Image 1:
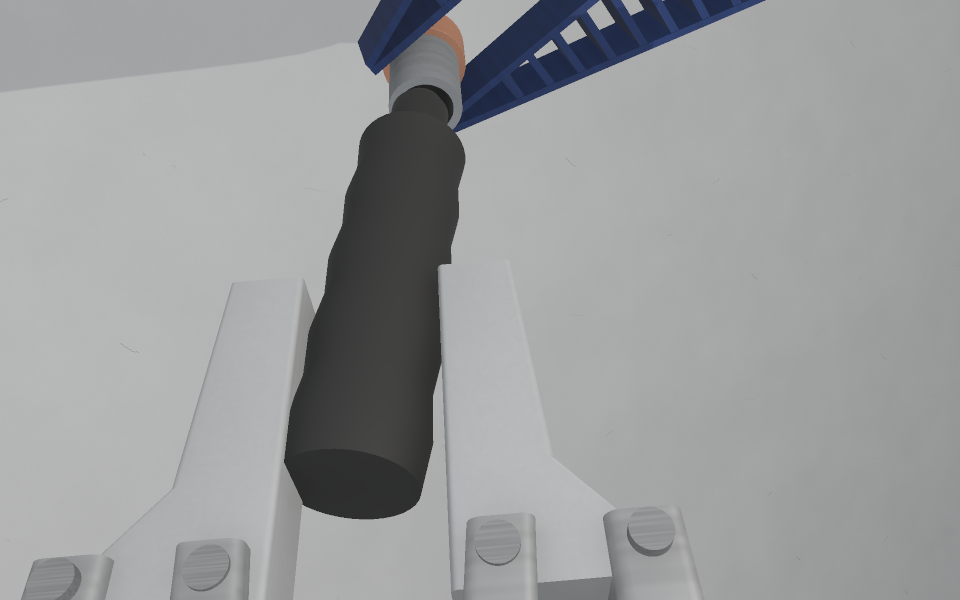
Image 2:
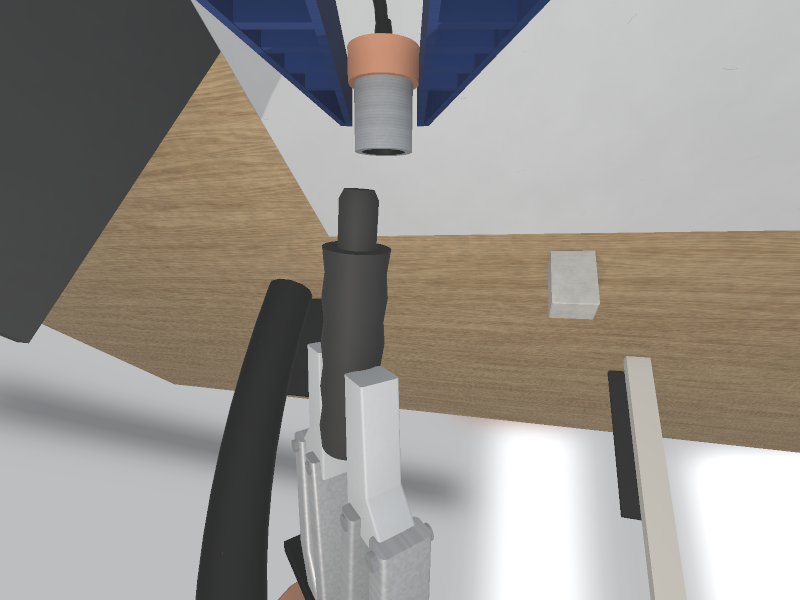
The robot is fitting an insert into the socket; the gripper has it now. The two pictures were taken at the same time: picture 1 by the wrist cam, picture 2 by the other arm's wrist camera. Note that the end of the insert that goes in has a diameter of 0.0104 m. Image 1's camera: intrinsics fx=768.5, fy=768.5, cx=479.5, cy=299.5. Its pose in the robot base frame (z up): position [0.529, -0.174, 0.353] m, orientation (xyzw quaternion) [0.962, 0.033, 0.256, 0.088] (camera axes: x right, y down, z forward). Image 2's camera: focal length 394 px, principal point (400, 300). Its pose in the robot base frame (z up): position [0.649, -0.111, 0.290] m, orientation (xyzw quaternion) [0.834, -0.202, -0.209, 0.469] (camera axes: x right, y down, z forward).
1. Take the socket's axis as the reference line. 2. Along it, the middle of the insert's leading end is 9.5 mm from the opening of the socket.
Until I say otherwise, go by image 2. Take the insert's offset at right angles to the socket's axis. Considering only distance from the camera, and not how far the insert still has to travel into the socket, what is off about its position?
It is too close to the camera
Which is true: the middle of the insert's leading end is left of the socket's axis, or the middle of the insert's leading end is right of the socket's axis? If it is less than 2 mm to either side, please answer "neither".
Left
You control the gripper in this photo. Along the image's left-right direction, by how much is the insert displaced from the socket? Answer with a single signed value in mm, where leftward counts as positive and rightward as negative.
+6.3 mm
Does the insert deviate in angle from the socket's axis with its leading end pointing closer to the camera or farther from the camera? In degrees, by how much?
Closer, 6.3°
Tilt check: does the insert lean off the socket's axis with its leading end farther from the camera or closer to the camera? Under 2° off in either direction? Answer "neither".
Closer
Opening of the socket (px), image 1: (425, 109)
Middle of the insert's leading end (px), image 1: (421, 106)
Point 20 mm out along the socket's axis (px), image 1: (427, 171)
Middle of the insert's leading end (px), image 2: (359, 189)
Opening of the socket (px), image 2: (383, 152)
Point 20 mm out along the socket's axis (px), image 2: (383, 230)
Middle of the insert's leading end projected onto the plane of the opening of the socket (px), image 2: (358, 149)
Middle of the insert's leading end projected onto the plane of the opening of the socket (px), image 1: (420, 78)
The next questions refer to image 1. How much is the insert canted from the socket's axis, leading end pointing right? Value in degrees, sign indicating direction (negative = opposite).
7.1
